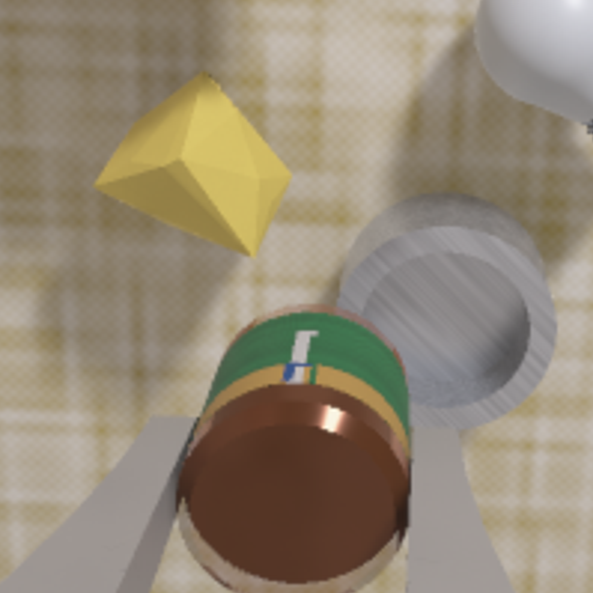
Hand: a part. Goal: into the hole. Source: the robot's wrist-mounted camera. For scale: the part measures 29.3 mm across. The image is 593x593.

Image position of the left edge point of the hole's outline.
(360, 325)
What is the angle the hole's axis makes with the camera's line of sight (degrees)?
25°
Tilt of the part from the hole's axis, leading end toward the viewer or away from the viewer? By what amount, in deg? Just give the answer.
Away, 1°
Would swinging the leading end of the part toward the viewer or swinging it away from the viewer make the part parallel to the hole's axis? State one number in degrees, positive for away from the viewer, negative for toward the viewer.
-1
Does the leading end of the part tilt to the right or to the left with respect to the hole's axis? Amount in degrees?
Left, 1°
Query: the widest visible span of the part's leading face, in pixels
166 px
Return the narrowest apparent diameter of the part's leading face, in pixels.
149 px
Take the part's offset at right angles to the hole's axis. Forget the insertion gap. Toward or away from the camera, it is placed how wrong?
Too much toward the camera
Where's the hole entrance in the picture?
(445, 331)
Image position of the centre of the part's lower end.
(313, 387)
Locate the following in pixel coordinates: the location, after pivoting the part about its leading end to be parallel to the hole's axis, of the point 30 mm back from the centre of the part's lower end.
(289, 500)
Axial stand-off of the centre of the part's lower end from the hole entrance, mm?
44.6 mm
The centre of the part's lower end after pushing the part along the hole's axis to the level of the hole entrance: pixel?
(335, 276)
